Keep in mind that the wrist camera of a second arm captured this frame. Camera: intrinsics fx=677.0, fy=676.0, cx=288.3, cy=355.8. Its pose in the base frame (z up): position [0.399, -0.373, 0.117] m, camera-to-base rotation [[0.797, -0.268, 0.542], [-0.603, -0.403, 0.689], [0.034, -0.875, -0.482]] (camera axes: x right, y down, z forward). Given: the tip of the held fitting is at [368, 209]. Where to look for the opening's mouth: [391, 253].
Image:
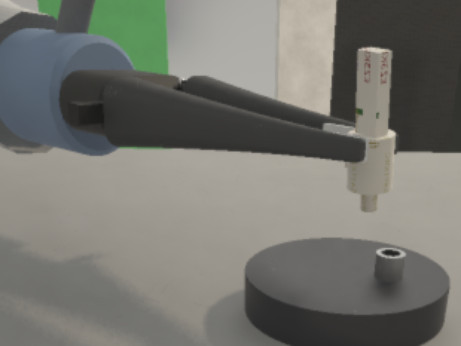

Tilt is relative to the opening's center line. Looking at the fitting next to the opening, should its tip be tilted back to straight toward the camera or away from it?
Its tip should be tilted back toward the camera.
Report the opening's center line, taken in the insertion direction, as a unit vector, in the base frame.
[0.00, 0.00, -1.00]
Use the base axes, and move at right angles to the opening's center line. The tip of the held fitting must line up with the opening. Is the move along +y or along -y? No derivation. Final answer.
-y
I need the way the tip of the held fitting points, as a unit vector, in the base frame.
[0.10, 0.02, -1.00]
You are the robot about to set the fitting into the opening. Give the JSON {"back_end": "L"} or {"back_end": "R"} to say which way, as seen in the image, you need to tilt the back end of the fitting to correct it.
{"back_end": "R"}
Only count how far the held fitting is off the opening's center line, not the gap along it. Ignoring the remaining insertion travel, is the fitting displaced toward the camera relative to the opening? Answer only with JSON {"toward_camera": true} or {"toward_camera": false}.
{"toward_camera": false}
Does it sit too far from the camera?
Yes.
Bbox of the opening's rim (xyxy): [381, 249, 400, 256]
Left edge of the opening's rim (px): [381, 252]
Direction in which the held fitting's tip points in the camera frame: [0.03, 0.84, 0.55]
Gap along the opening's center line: 16 mm
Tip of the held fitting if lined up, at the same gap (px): [395, 214]
